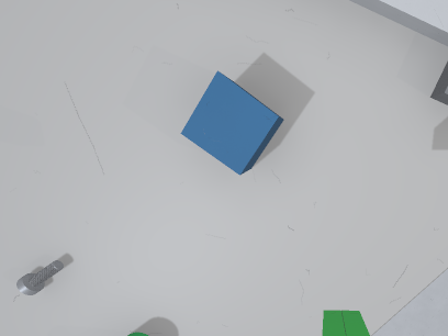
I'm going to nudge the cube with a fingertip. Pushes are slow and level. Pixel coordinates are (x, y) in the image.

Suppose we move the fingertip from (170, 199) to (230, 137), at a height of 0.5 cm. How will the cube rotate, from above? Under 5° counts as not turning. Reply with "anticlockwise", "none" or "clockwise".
none
